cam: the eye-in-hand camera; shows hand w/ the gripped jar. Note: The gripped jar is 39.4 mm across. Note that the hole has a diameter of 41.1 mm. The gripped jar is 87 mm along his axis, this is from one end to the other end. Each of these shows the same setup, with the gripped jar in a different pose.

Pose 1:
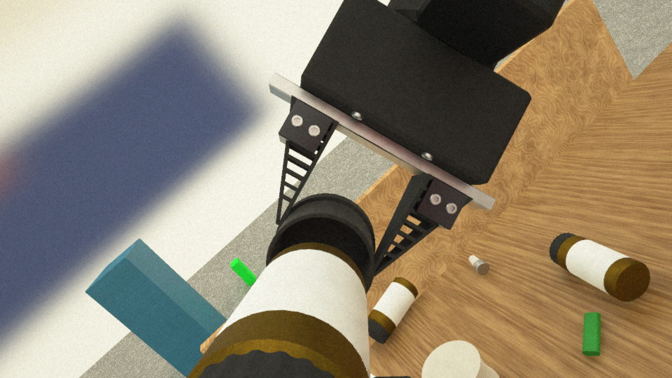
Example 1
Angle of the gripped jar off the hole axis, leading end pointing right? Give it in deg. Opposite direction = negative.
1

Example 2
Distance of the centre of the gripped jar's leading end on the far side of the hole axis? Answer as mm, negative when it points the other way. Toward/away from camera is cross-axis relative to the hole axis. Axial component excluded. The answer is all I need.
4.6

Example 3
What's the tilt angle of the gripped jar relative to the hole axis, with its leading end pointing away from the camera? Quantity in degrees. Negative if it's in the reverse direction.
3

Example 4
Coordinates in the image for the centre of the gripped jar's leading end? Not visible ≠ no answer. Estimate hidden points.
(313, 292)

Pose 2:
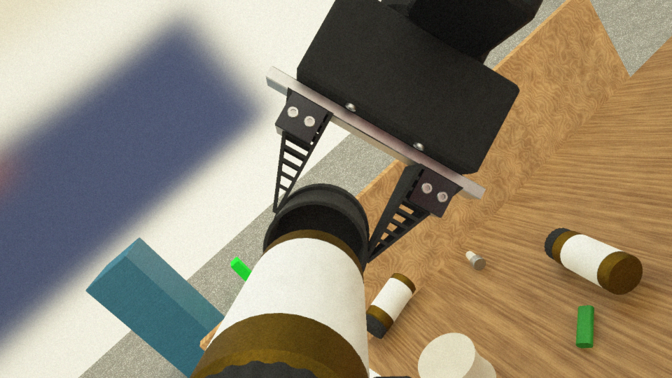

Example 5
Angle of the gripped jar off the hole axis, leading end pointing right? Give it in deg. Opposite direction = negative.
-1

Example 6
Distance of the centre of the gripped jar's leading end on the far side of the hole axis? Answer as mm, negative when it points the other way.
2.5

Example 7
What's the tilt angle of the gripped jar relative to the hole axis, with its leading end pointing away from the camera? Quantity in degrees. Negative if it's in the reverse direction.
-2

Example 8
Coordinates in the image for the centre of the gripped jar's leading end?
(310, 279)
